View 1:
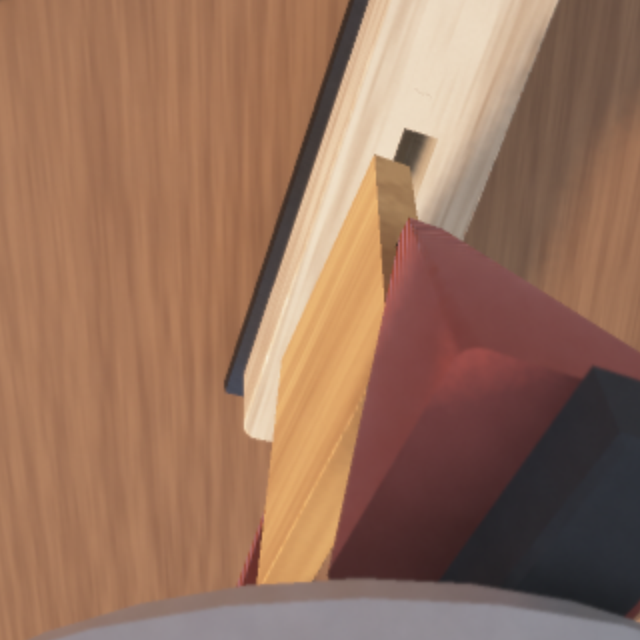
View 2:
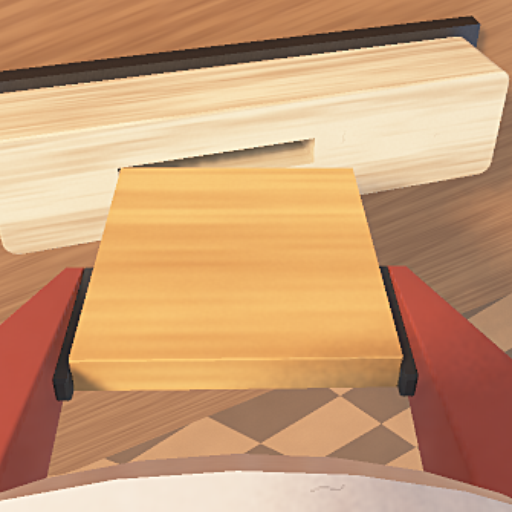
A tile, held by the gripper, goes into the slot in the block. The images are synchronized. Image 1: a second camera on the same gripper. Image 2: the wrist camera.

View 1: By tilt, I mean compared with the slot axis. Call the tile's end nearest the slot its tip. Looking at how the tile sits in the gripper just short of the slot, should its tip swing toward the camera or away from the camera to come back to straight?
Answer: Its tip should swing 8.9° away from the camera.
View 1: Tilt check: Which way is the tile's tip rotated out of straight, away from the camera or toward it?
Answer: The tip is rotated 8.9° toward the camera.
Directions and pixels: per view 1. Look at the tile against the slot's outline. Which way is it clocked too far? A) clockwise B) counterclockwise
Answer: A
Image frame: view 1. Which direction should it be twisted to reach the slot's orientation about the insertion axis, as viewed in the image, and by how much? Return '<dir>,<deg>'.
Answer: counterclockwise,1.8
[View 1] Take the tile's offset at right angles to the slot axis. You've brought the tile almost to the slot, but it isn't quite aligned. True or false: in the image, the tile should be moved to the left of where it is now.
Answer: False
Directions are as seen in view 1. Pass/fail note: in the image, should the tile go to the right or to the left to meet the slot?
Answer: To the right
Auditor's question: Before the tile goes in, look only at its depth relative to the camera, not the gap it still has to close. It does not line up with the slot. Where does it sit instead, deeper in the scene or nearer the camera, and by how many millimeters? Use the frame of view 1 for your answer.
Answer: Nearer the camera, 6.4 mm
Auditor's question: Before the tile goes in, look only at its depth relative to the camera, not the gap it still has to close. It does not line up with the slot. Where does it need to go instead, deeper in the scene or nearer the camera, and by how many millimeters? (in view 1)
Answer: Deeper in the scene, 6.4 mm
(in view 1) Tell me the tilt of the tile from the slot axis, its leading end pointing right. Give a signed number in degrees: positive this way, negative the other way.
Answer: 10.3
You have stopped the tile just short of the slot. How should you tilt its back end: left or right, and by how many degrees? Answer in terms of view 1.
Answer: Right, 10.3°
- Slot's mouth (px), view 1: [381, 240]
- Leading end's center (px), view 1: [341, 269]
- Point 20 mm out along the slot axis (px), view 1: [400, 280]
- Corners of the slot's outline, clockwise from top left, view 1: [404, 127], [438, 138], [361, 344], [329, 336]
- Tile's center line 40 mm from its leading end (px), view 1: [338, 447]
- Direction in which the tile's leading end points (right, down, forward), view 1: [-0.03, -0.51, 0.86]
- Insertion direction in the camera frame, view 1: [-0.16, -0.32, 0.93]
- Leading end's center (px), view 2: [237, 180]
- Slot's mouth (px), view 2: [219, 165]
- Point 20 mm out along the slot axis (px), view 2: [240, 219]
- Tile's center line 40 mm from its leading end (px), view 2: [237, 335]
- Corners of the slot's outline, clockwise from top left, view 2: [117, 168], [314, 138], [313, 163], [121, 194]
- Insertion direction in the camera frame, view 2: [-0.26, -0.53, 0.81]
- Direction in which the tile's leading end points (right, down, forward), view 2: [-0.03, -0.51, 0.86]
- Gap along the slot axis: 21.1 mm
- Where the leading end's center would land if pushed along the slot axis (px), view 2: [215, 125]
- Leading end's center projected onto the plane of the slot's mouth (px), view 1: [329, 228]
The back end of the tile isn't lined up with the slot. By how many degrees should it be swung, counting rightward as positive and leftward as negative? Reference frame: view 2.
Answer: +12.1°
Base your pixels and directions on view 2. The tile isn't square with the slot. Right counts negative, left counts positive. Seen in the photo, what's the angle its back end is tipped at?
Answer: 12.1°
